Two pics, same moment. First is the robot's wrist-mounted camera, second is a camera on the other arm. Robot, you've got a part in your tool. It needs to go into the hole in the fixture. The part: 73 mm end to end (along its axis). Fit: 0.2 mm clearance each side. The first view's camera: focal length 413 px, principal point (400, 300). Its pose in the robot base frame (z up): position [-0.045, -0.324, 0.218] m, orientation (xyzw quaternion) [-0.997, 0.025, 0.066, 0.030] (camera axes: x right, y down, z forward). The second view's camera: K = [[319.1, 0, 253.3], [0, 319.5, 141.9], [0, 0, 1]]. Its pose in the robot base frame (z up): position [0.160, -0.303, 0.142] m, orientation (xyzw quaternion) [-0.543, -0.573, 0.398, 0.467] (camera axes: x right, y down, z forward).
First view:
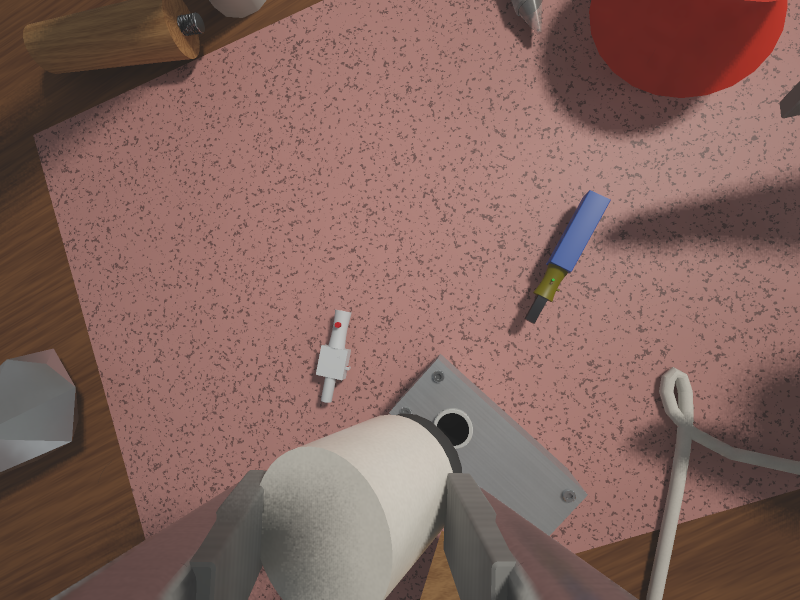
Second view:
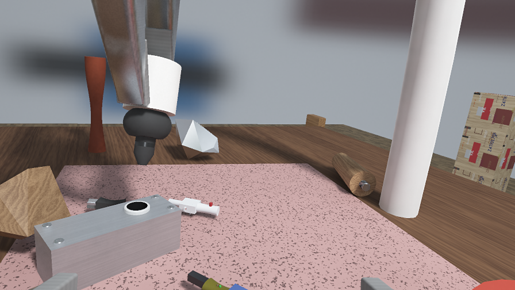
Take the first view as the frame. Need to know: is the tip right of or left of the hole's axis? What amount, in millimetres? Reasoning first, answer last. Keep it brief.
Tip at (443, 444), hole at (452, 429)
Gap along the axis ≈ 29.6 mm
Pushed straight in, it lands at (445, 424)
Its miss has a component of 7.2 px left
Scale that way ≈ 2.33 px/mm
Offset = 7.2 / 2.33 = 3.1 mm
So: 3.1 mm left

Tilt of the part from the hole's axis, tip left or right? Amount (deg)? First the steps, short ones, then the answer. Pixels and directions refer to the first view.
Tip at (443, 444)
50 mm back along its center line: (372, 494)
If it were straight, that would be at (437, 504)
The difference has a component of 66.1 px left
At about 3.99 px/mm, that's 66.1 / 3.99 = 16.6 mm
Its rear end leans asin(16.6 / 50) = 19° that way, so its tip points right
So: 19 degrees right

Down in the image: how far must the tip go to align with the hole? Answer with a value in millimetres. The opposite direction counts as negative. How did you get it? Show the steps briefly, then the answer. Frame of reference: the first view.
Tip at (443, 444), hole at (452, 429)
Gap along the axis ≈ 29.6 mm
Pushed straight in, it lands at (445, 424)
Its miss has a component of 4.6 px up in the image
Scale that way ≈ 2.35 px/mm
Offset = 4.6 / 2.35 = 2.0 mm
So: 2.0

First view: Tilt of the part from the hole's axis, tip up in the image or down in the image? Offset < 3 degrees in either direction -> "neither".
neither

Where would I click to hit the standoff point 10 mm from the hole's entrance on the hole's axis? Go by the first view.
(452, 435)

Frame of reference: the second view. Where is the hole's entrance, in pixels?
(137, 205)

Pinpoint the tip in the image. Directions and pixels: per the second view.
(142, 165)

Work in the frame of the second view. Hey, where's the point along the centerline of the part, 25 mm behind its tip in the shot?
(147, 129)

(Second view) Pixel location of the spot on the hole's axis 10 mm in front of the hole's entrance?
(137, 192)

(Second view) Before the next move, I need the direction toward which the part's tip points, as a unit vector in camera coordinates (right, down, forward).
[-0.11, 0.99, -0.09]

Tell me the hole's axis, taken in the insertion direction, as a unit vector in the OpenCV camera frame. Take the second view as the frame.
[-0.10, 0.96, 0.25]

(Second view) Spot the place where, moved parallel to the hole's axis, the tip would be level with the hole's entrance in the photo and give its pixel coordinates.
(141, 204)

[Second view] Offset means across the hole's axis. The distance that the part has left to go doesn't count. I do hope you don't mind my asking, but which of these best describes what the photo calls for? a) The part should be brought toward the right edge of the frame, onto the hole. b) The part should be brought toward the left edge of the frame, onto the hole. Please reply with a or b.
b
